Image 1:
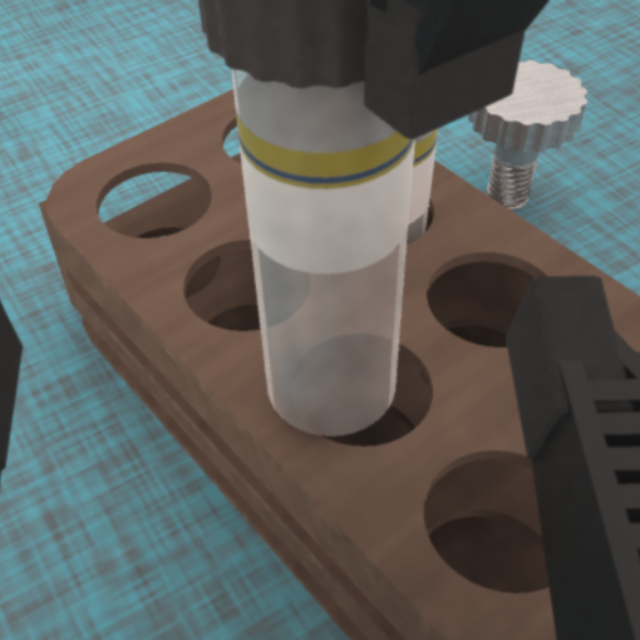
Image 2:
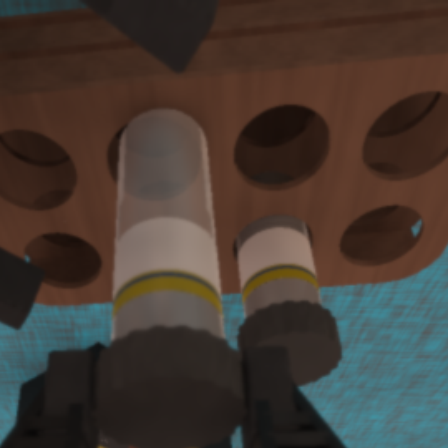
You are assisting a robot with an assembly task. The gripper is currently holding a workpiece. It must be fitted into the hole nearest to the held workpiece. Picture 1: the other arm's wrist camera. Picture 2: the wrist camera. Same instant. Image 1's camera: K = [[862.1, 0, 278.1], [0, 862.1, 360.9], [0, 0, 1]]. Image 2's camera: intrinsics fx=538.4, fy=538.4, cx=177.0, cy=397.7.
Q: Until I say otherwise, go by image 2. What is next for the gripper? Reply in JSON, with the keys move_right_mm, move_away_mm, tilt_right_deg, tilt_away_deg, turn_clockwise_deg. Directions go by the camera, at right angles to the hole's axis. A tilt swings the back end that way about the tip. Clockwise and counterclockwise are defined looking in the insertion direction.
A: {"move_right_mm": -2.5, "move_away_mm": 4.8, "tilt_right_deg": 0, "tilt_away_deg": 1, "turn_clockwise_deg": 0}
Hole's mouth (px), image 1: [361, 387]
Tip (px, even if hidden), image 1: [331, 386]
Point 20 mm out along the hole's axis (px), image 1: [365, 312]
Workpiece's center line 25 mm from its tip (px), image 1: [329, 290]
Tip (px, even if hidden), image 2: [163, 148]
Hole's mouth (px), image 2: [154, 162]
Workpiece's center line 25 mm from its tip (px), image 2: [164, 212]
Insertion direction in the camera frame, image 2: [-0.02, -0.86, 0.50]
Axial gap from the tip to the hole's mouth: 1.0 mm
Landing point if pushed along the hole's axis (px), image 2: [163, 146]
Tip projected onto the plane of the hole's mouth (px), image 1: [331, 389]
